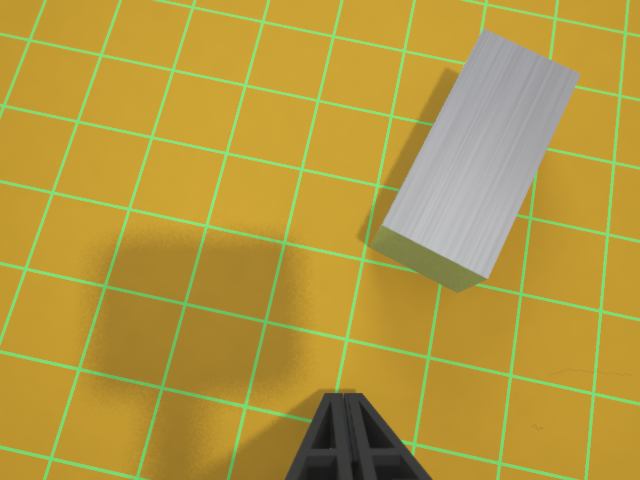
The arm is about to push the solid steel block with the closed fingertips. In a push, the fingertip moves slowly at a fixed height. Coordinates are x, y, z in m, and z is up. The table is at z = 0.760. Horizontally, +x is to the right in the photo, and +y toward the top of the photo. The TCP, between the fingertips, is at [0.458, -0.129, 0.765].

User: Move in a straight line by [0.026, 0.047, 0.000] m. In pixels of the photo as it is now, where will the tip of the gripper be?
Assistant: [431, 240]

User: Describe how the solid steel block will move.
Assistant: It slides along with almost no turn.
